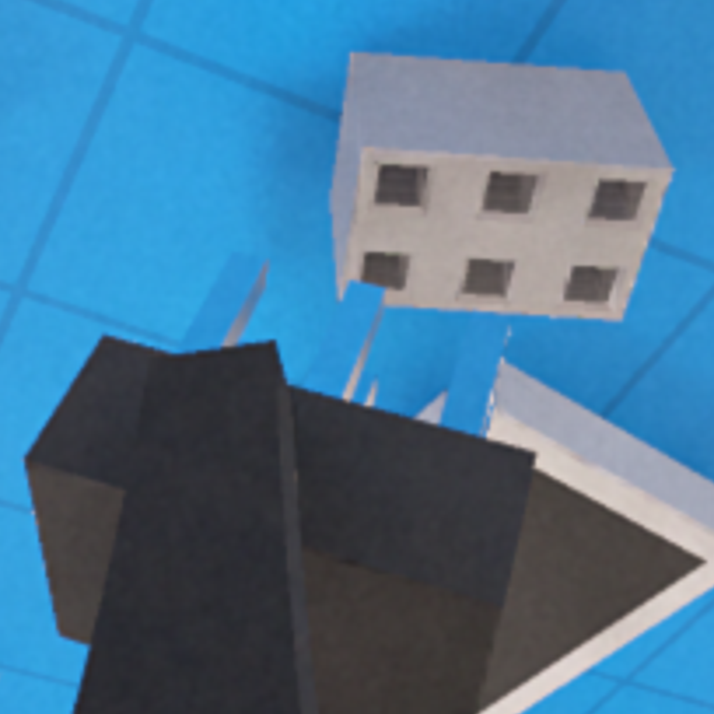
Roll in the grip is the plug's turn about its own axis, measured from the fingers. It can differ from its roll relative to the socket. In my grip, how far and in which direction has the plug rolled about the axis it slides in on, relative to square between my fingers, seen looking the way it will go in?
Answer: 12.2° clockwise

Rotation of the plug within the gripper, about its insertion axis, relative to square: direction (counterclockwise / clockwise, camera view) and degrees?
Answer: clockwise, 12.2°

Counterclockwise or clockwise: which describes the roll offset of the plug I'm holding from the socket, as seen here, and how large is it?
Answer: Counterclockwise, 3.6°.

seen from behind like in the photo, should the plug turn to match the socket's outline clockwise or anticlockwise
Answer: clockwise

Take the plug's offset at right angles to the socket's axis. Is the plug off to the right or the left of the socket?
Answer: It's off to the left.

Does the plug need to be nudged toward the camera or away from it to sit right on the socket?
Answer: Away from it

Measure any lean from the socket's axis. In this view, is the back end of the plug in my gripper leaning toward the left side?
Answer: Yes

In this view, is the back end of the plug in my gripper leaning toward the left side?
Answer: Yes
